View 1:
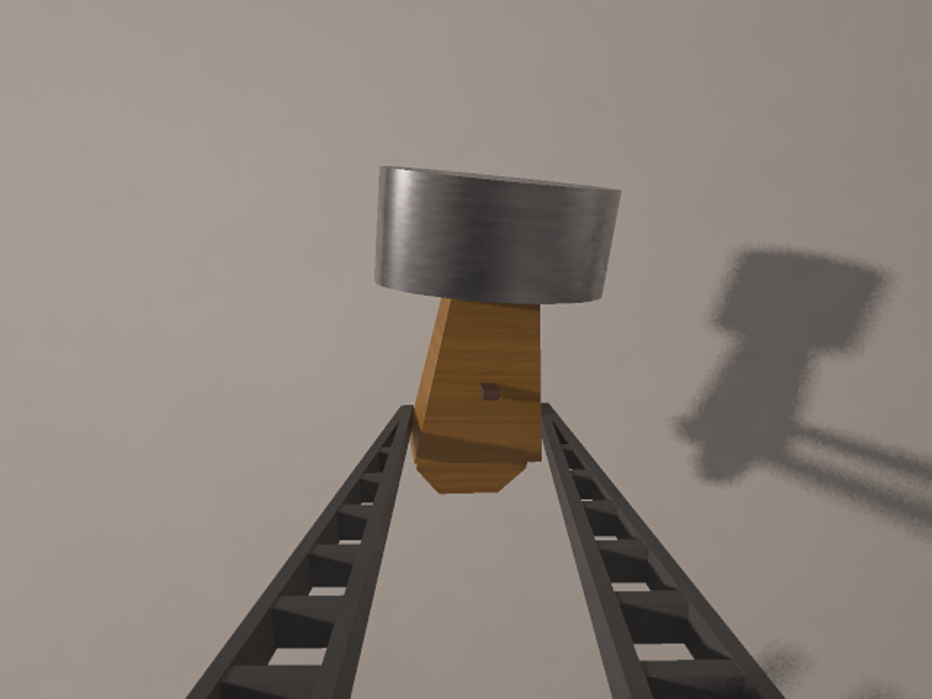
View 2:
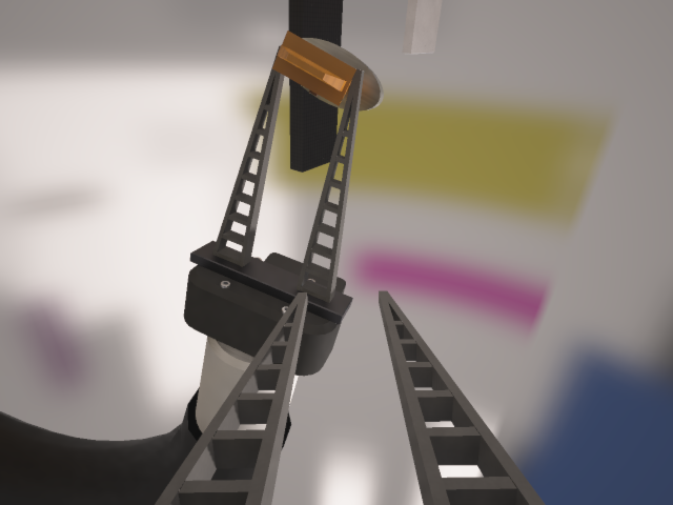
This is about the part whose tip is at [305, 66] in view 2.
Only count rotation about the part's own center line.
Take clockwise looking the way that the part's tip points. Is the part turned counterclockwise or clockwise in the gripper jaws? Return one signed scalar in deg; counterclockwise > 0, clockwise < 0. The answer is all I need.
11
